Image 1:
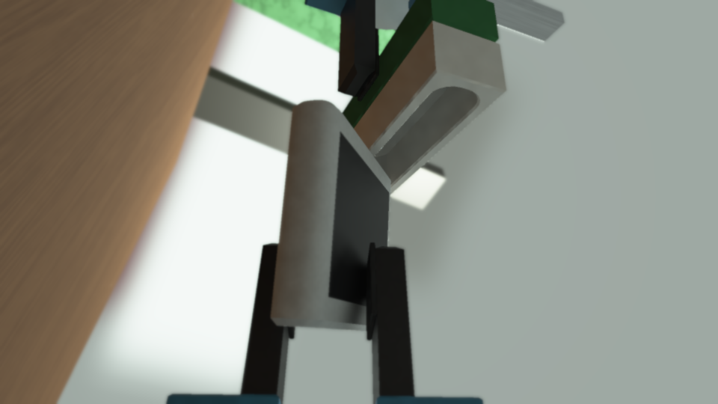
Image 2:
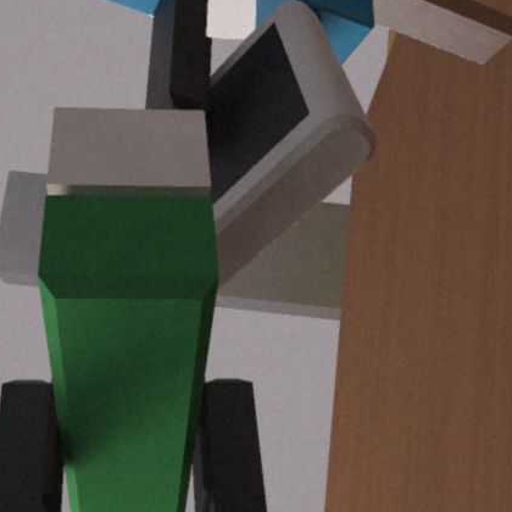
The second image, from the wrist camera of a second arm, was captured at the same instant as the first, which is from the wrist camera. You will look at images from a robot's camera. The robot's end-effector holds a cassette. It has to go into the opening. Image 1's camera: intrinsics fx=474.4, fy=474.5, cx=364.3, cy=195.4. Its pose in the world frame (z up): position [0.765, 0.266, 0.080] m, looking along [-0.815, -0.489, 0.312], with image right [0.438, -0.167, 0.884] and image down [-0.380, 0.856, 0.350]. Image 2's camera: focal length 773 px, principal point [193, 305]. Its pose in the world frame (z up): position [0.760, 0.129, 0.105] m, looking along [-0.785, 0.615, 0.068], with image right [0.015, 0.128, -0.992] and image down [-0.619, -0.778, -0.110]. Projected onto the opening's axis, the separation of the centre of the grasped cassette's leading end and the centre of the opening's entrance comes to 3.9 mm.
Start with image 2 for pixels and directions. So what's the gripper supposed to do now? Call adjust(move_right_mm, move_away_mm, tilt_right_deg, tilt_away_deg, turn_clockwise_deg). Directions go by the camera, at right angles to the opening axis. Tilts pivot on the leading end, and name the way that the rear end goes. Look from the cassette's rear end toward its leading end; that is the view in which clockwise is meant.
adjust(-15.2, -0.1, 2, -9, 39)
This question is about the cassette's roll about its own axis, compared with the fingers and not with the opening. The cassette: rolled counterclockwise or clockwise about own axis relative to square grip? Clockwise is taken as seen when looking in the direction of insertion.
counterclockwise
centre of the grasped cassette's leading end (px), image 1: [350, 147]
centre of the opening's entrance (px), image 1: [406, 149]
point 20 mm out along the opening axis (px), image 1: [408, 225]
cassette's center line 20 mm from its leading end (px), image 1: [344, 233]
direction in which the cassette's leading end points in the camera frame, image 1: [0.05, -0.96, 0.28]
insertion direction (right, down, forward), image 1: [0.01, -0.90, 0.43]
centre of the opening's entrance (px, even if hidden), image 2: [129, 272]
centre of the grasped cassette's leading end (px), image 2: [235, 246]
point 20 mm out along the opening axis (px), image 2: [129, 174]
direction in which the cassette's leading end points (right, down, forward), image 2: [0.08, 0.67, -0.73]
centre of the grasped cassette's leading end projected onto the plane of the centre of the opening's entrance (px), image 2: [237, 267]
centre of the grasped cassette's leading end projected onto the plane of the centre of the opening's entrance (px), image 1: [350, 133]
